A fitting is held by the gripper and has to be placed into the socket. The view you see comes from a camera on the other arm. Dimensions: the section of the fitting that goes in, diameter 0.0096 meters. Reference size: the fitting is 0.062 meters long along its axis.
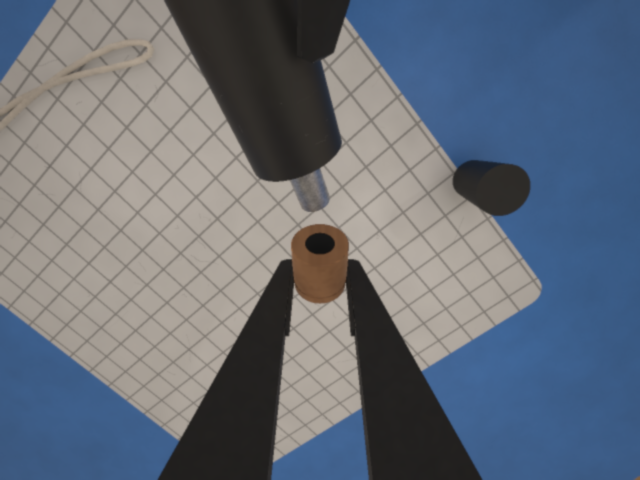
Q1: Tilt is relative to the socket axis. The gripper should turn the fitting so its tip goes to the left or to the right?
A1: So the tip goes to the left.
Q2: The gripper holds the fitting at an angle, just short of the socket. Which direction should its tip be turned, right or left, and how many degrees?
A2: Left, 17 degrees
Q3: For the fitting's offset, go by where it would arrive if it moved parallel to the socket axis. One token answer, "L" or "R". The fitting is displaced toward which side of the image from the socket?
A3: L
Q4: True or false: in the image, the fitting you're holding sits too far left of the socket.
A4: True
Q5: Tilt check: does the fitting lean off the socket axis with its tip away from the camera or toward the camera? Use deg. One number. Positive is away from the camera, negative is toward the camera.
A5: -3
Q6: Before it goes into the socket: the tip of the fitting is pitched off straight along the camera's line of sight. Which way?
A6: Toward the lens
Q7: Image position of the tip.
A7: [315, 202]
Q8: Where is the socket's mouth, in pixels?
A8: [319, 243]
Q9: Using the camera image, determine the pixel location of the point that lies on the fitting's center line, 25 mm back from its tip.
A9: [287, 128]
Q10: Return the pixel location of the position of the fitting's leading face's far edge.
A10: [315, 193]
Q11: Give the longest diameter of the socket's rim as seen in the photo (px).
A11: 30
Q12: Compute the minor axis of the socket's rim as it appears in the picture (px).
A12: 22
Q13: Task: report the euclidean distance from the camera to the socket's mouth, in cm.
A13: 11.4 cm
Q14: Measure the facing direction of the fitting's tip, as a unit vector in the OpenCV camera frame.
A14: [0.29, 0.69, 0.66]
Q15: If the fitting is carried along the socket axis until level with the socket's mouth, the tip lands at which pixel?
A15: [316, 243]
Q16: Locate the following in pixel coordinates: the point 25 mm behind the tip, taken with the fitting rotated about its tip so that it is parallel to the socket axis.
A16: [314, 126]
